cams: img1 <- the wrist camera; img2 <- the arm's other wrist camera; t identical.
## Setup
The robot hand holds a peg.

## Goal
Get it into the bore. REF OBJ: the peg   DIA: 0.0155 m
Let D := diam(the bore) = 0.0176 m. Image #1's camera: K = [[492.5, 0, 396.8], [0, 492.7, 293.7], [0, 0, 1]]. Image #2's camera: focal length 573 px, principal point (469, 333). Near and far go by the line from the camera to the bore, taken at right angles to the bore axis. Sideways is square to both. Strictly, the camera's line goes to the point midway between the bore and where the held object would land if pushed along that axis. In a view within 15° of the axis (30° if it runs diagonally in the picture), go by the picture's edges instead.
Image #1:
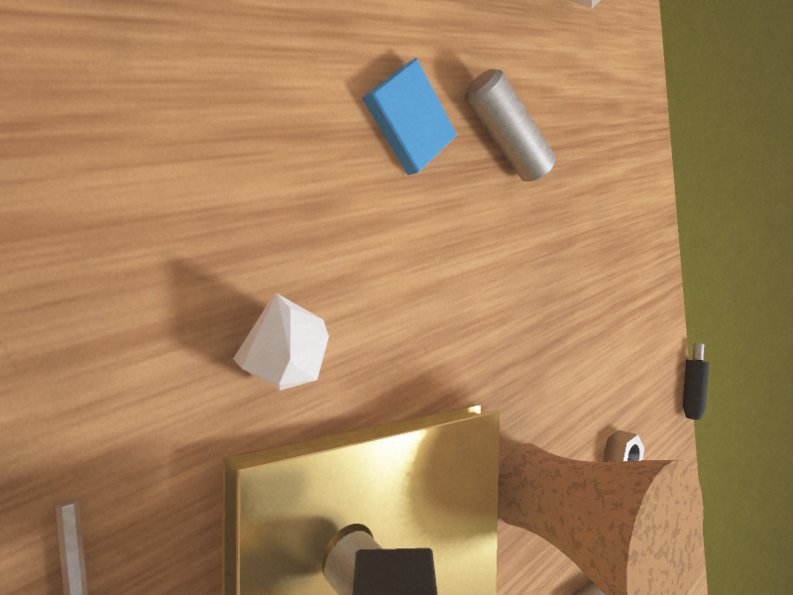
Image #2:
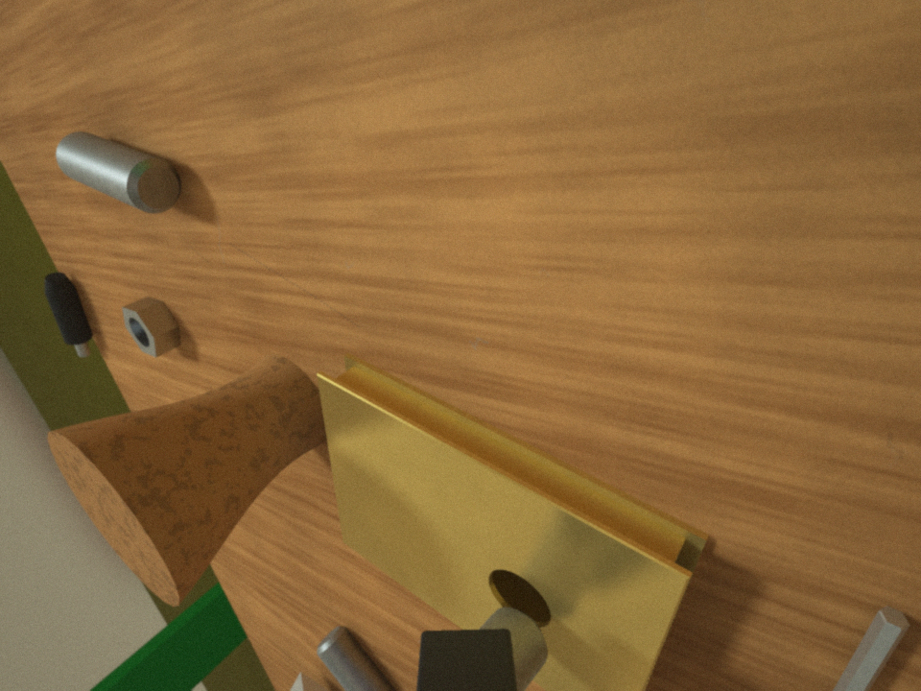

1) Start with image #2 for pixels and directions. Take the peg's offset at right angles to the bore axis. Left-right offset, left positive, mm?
-5.1 mm
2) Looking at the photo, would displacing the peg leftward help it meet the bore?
Yes
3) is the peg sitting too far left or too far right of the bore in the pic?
too far right
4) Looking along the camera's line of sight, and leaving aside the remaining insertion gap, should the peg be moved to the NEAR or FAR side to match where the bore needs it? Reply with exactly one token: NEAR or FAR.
NEAR
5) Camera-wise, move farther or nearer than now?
Nearer
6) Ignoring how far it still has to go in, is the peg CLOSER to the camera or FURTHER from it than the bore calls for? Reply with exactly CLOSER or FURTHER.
FURTHER
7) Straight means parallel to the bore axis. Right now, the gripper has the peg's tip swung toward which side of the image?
Right
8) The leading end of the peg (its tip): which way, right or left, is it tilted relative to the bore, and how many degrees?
Right, 5°
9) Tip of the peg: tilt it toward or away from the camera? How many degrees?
Toward, 11°
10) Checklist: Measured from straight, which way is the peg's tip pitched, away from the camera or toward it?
The tip is pitched 11° away from the camera.
